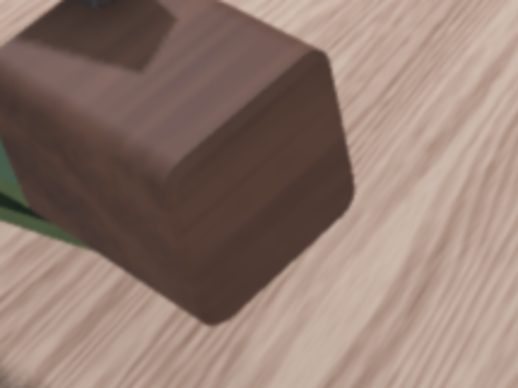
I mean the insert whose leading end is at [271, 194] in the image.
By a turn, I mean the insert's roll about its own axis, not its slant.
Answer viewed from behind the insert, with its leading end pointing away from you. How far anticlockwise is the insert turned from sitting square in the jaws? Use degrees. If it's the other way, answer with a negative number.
-16

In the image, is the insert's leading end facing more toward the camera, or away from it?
toward
